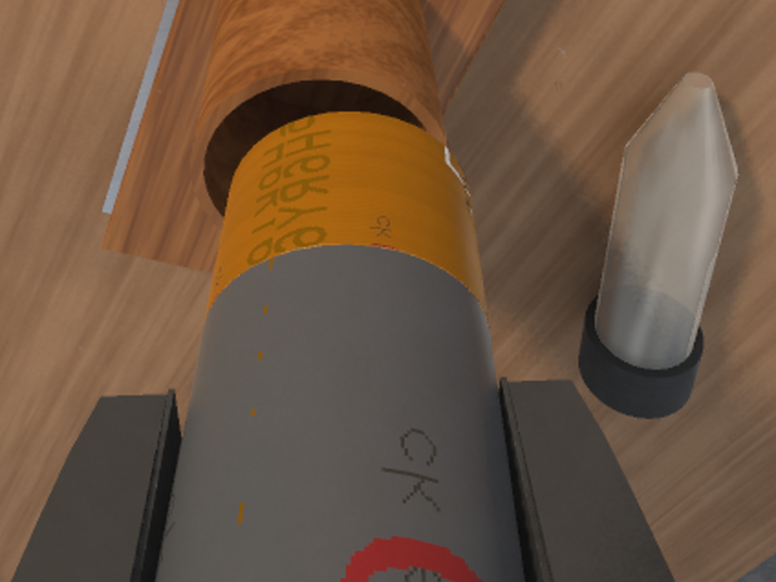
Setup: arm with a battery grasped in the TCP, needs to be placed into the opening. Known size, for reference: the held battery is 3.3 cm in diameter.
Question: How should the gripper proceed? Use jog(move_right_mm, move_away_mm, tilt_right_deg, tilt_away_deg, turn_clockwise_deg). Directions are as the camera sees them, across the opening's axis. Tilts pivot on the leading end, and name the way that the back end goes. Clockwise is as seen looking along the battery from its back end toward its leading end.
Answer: jog(-4.0, 2.7, 2, 0, 0)
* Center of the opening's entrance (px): (321, 174)
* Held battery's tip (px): (350, 205)
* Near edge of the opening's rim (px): (318, 79)
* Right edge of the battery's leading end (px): (470, 205)
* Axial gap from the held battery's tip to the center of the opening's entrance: 9.5 mm
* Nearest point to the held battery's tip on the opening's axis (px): (321, 220)
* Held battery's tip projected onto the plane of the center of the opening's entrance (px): (348, 159)
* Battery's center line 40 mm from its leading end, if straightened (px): (360, 489)
